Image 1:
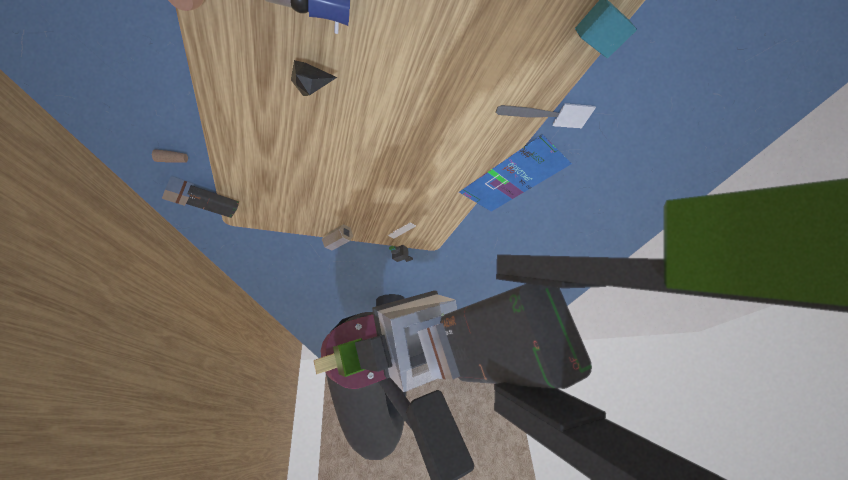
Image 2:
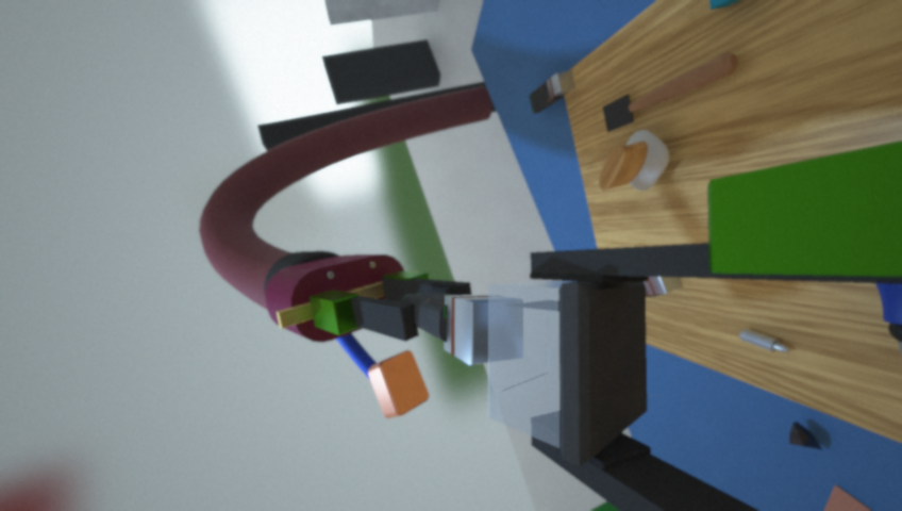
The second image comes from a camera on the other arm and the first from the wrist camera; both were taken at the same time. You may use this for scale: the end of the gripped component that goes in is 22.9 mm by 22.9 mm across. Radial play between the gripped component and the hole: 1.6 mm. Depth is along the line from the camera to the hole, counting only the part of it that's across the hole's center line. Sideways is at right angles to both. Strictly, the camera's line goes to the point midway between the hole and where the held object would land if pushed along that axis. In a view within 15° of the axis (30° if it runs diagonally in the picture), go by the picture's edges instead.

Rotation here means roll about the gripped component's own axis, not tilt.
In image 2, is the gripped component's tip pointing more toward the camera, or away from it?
Toward

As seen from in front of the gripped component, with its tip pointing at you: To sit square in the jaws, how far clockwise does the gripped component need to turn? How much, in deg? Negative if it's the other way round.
-14

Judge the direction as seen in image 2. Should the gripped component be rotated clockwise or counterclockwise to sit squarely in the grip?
Counterclockwise

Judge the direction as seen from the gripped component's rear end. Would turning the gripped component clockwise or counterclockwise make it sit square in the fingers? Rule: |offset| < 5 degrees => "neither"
Clockwise

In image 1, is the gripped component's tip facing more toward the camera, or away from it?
Away
